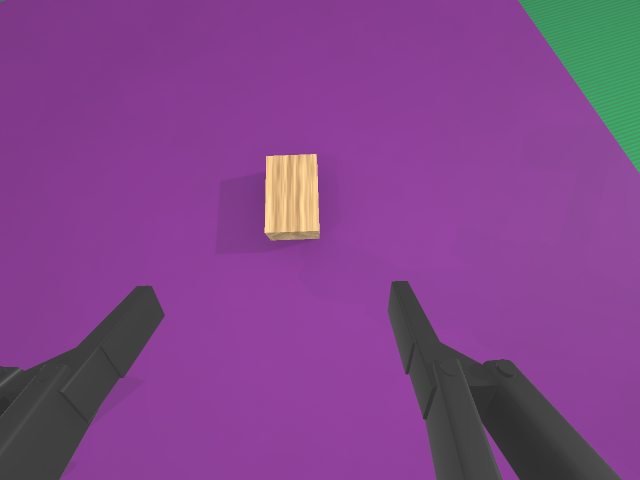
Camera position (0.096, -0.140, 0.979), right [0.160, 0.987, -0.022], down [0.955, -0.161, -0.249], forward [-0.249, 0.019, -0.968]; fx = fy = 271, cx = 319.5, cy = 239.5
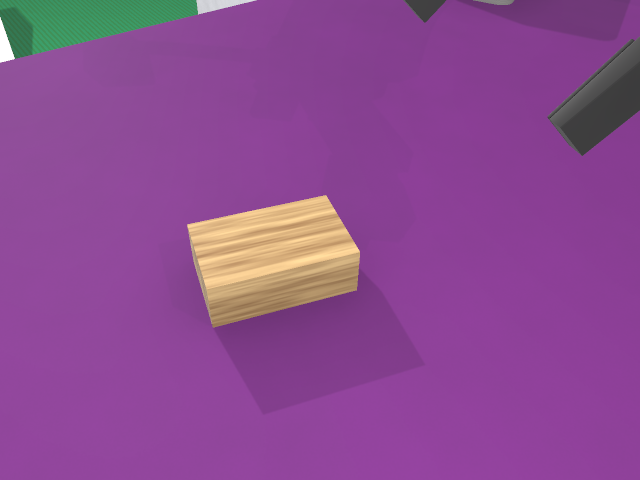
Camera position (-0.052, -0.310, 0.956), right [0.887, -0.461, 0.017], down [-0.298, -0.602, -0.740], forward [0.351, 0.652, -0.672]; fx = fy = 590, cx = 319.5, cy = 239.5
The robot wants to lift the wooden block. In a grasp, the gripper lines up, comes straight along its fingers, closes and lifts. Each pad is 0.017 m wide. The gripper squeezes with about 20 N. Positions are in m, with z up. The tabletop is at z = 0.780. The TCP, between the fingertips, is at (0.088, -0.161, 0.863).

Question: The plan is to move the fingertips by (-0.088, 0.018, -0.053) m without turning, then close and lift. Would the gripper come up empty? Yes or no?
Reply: Yes

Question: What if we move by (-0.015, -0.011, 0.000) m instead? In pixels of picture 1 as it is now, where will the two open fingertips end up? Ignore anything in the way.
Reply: (133, 270) and (356, 265)

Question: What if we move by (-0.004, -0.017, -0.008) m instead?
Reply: (133, 299) and (346, 295)

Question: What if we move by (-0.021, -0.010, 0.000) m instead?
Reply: (136, 256) and (356, 252)

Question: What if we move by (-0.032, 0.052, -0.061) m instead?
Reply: (288, 243) and (433, 240)

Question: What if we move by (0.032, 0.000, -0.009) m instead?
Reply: (172, 378) and (402, 375)

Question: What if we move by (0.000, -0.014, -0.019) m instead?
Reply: (153, 306) and (352, 303)

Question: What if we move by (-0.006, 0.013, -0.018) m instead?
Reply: (207, 286) and (404, 282)
